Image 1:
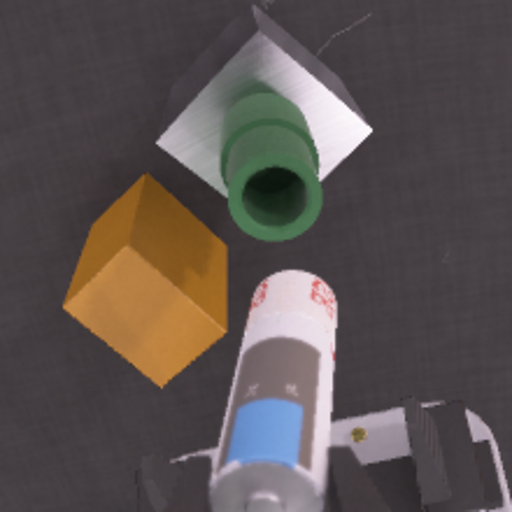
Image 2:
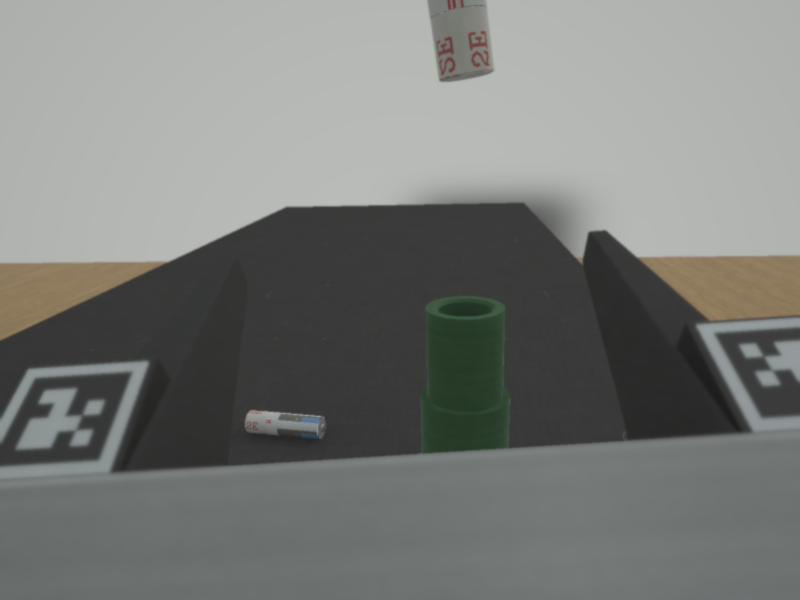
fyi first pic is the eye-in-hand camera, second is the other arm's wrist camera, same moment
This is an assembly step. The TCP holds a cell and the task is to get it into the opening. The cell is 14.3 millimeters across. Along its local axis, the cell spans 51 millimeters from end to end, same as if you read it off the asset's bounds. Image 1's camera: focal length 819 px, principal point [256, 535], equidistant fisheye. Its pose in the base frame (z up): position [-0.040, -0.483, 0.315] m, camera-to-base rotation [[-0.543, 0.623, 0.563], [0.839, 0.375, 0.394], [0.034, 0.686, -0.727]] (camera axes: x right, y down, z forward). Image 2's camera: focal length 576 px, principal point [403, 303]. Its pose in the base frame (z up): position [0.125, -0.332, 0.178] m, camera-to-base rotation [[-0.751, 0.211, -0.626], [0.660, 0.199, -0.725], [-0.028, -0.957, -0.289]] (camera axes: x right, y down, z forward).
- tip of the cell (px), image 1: [294, 306]
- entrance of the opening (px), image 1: [275, 198]
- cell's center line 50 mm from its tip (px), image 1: [265, 504]
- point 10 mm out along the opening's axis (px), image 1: [277, 213]
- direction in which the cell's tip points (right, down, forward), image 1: [0.11, -0.70, 0.71]
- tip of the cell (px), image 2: [466, 77]
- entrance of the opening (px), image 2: [465, 307]
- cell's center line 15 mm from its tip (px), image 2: [458, 13]
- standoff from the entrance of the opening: 61 mm
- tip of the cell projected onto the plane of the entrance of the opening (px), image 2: [466, 304]
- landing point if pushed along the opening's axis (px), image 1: [274, 189]
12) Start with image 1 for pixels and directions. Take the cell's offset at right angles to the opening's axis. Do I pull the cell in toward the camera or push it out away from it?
Push it out away from the camera, 2 mm.
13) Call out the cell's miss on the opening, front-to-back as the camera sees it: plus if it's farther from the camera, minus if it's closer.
-2 mm
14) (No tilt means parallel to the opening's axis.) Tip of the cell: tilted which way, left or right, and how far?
8° to the right
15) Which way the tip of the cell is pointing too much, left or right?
It points too much to the right.
